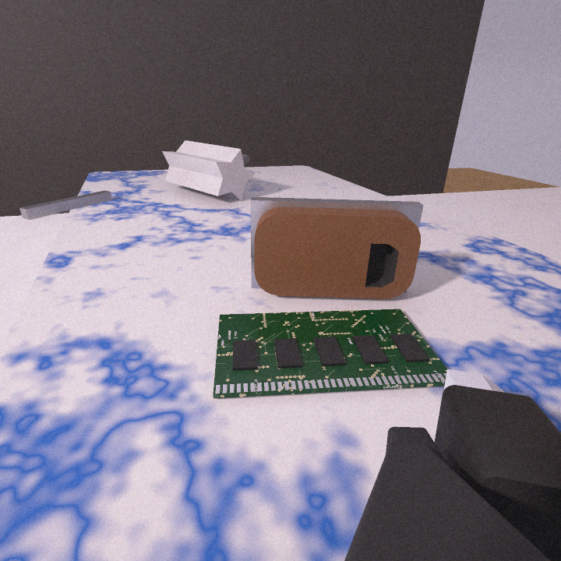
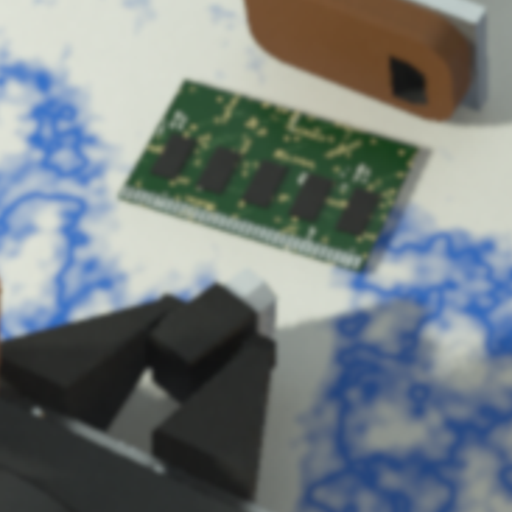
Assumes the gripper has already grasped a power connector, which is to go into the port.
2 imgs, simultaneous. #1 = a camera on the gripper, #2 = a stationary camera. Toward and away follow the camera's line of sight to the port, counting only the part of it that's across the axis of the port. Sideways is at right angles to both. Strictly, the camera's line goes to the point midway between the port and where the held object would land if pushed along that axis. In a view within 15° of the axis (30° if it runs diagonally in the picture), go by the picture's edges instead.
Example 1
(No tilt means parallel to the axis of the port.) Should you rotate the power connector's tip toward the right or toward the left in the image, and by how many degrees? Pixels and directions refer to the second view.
Toward the left, 17°
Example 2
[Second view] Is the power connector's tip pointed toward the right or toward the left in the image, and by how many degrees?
Toward the right, 17°
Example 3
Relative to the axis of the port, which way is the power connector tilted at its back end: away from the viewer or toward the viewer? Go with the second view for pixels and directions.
toward
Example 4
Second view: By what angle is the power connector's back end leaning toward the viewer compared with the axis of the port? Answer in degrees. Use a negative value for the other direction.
7
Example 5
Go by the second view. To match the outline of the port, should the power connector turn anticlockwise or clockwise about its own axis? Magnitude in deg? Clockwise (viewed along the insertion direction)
0°
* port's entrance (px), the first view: [382, 266]
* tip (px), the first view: [468, 412]
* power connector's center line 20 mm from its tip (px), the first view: [498, 478]
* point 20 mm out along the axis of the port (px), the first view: [395, 288]
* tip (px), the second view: [261, 303]
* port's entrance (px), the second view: [408, 82]
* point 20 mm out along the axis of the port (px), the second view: [373, 134]
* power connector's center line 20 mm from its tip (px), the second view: [205, 345]
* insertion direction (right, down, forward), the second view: [0.44, -0.71, 0.55]
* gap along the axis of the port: 80.1 mm
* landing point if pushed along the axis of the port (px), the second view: [407, 82]
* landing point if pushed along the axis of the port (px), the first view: [381, 266]
